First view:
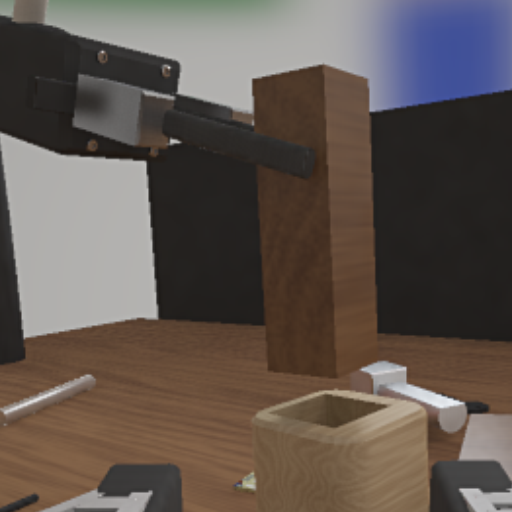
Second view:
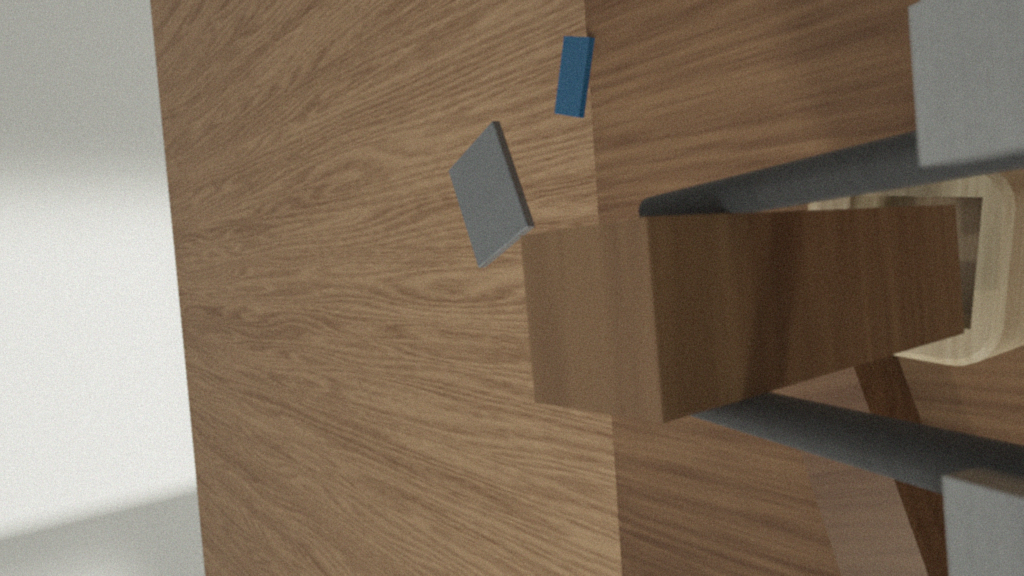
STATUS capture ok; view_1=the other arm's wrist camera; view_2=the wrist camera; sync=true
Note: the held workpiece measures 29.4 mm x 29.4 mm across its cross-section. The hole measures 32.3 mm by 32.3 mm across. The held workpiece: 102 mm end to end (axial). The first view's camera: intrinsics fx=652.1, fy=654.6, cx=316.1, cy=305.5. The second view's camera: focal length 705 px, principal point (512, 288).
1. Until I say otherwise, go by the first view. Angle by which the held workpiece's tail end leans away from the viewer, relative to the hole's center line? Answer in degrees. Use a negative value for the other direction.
0
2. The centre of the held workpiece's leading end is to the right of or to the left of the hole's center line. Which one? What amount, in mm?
1.4 mm left
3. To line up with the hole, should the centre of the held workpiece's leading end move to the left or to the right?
Right
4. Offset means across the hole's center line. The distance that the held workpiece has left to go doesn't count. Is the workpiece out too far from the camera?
Yes
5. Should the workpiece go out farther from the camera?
No
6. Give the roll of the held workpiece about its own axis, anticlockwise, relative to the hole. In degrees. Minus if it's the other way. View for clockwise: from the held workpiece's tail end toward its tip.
8
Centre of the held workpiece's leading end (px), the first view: (324, 366)
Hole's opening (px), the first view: (329, 409)
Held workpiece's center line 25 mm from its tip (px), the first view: (320, 298)
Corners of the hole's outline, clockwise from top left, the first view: (267, 413), (325, 393), (391, 405), (334, 428)
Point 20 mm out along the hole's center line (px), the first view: (327, 355)
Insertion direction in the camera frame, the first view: [0.05, 0.99, 0.12]
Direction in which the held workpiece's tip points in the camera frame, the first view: [0.05, 0.99, 0.12]
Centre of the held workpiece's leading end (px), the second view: (893, 272)
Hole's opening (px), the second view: (907, 258)
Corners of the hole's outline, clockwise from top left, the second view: (850, 195), (983, 196), (970, 329), (842, 311)
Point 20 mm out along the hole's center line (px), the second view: (868, 263)
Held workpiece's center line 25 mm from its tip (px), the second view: (839, 280)
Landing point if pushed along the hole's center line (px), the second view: (921, 267)
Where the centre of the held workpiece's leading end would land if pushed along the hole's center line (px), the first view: (325, 406)
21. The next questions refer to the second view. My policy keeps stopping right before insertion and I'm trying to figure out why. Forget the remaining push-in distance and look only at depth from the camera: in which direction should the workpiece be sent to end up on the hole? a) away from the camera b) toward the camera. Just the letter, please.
a
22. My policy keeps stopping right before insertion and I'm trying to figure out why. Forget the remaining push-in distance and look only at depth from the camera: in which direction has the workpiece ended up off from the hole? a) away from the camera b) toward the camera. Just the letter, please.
b
